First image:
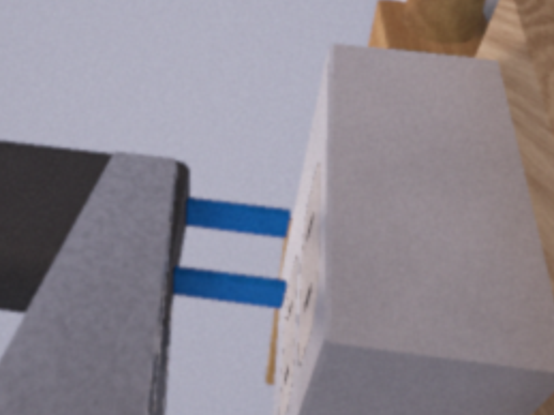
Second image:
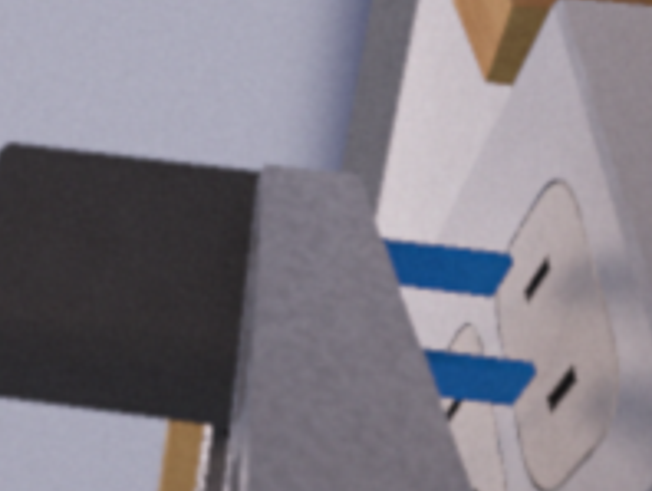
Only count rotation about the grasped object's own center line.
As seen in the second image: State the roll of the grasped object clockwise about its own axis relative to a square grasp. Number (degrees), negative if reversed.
0
